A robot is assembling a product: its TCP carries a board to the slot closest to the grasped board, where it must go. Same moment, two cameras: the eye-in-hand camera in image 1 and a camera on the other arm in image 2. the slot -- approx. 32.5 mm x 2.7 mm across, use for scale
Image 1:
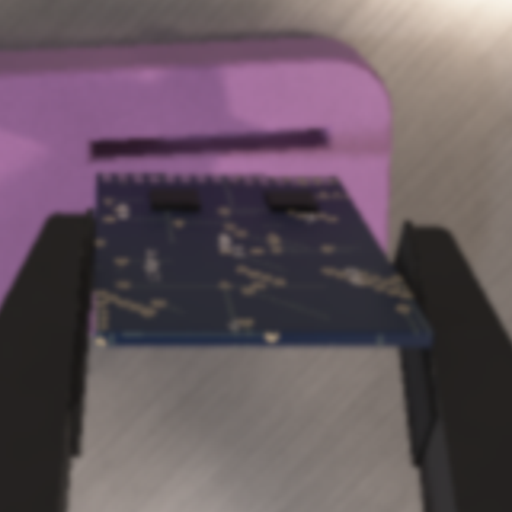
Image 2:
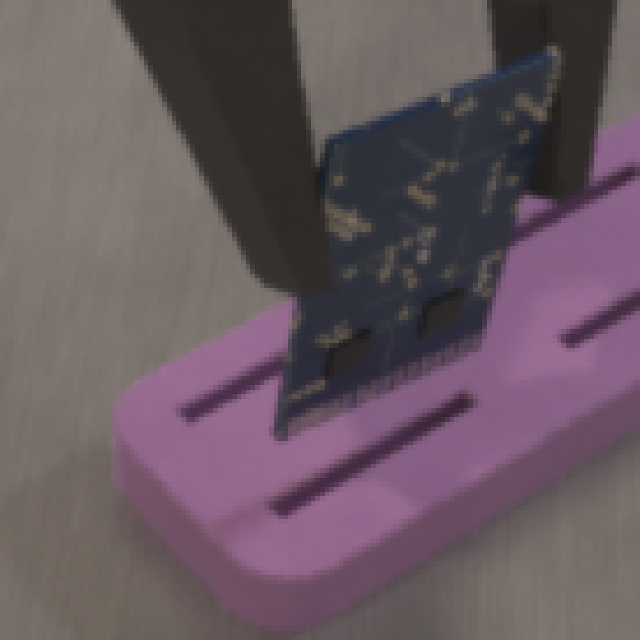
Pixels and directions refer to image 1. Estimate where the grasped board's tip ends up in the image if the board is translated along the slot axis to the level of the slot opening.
(208, 152)

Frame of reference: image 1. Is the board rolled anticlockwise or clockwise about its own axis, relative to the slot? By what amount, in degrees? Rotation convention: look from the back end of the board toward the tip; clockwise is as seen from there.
4 degrees clockwise

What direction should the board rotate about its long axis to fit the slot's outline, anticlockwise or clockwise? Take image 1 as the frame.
anticlockwise

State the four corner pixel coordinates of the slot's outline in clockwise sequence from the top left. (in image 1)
(91, 141), (328, 128), (328, 147), (92, 160)

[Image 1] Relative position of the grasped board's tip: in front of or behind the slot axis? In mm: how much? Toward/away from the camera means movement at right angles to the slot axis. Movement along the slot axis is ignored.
1 mm behind

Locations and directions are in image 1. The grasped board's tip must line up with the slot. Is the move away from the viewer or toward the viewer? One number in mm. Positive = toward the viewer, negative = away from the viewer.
1

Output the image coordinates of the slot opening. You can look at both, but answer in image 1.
(211, 144)

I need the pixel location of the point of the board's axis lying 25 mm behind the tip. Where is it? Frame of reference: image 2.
(409, 255)

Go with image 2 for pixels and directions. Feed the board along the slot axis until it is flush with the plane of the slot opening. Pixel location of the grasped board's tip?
(372, 445)

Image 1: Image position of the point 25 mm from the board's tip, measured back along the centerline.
(237, 246)

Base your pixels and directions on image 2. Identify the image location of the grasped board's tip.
(377, 391)

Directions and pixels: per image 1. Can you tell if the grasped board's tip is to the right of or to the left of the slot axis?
left

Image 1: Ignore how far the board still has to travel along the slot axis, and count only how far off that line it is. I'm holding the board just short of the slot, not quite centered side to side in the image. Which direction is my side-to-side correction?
Rightward.

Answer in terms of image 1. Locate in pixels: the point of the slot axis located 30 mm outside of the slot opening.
(242, 235)

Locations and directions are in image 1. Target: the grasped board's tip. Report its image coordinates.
(217, 179)

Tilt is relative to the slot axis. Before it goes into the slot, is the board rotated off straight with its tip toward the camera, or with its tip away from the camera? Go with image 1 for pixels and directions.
It's rotated with its tip away from the camera.

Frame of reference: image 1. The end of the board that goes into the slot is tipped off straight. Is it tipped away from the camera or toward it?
away

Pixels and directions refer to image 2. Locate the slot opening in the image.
(375, 452)

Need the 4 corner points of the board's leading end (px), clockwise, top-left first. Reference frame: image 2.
(271, 435), (472, 342), (479, 350), (278, 444)

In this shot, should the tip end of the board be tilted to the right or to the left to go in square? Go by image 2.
It should be tilted to the right.

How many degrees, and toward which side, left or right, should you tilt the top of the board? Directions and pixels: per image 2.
5 degrees, left
